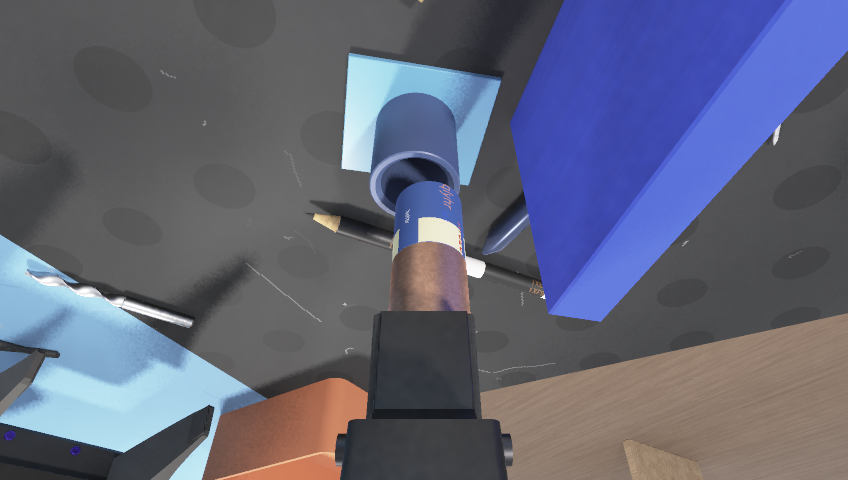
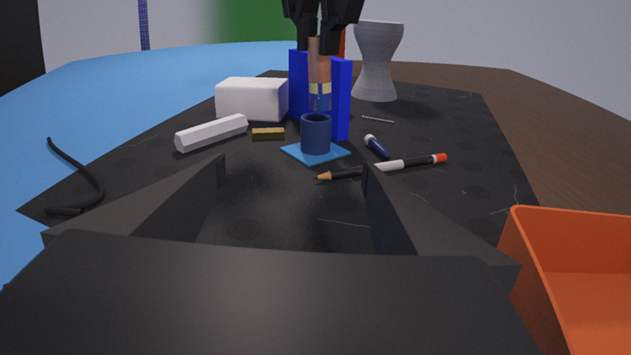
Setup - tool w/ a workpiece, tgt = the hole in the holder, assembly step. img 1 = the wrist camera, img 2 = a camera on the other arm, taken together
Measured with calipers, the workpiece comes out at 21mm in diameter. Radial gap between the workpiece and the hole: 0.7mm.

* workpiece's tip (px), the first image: [428, 206]
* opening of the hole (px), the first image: [414, 188]
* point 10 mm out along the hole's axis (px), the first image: [414, 209]
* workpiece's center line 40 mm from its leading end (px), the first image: [429, 304]
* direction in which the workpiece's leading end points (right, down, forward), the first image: [0.00, -0.68, 0.73]
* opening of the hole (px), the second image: [316, 117]
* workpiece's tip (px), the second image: [320, 109]
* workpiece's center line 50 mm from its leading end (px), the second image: [319, 57]
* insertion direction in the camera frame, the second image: [-0.02, 0.88, 0.47]
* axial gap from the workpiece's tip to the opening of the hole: 7 mm
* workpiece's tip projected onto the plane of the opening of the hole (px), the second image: [320, 116]
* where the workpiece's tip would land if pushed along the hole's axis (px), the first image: [428, 191]
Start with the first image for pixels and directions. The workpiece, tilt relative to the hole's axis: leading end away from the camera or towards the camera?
away
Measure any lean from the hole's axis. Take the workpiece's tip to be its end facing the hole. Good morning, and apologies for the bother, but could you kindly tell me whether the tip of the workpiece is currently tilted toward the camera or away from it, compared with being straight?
Away
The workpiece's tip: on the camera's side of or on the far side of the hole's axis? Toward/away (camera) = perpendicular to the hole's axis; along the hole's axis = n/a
far side
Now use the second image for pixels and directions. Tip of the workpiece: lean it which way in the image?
Left
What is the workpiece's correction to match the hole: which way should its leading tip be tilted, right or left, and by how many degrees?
Left, 3 degrees
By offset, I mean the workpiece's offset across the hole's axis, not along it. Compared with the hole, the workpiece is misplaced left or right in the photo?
Right
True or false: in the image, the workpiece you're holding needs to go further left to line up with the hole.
True
